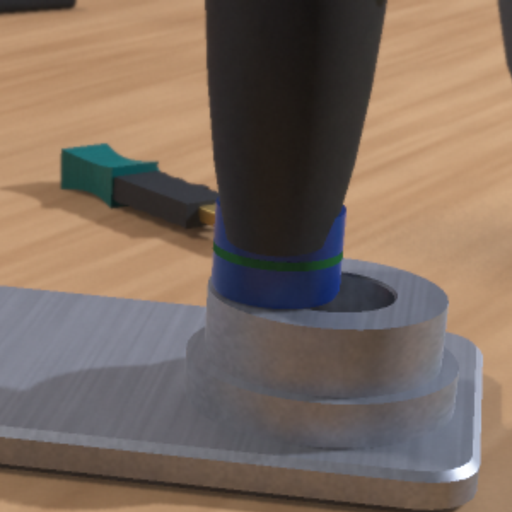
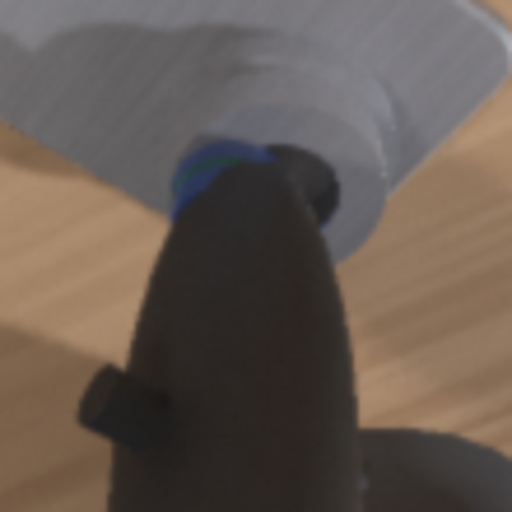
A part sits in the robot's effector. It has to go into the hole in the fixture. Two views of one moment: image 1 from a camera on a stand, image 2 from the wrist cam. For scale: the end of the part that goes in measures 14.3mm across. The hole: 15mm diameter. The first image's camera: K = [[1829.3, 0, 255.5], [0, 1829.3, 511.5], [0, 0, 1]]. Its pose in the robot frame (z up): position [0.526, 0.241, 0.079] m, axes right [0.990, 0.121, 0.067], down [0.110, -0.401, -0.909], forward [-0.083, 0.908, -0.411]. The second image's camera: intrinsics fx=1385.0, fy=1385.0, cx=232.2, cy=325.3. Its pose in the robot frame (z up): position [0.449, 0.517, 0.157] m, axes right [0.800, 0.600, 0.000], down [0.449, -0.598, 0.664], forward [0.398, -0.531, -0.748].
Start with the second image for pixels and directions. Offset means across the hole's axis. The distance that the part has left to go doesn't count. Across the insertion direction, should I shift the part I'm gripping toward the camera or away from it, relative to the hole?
I should shift it away from the camera.
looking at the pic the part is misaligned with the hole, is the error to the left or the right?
to the left
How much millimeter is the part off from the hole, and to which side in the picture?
5.9 mm to the left
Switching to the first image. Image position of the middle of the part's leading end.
x=275, y=289
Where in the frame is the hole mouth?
x=328, y=290
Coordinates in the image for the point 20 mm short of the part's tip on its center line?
x=288, y=109
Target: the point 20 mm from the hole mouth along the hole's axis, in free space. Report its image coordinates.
x=343, y=111
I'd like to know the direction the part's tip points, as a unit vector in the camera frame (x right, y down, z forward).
[-0.07, 0.91, 0.41]
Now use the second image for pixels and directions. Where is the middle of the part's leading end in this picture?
x=230, y=186
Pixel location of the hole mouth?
x=277, y=196
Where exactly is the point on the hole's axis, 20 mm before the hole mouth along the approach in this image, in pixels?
x=282, y=301
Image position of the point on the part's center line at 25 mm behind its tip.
x=229, y=320
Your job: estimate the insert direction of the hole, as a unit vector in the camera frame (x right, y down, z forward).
[0.00, -0.66, 0.75]
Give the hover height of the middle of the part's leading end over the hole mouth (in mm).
0.1 mm
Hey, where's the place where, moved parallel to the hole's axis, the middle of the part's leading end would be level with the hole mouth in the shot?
x=230, y=185
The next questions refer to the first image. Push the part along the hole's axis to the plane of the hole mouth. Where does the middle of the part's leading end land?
x=274, y=291
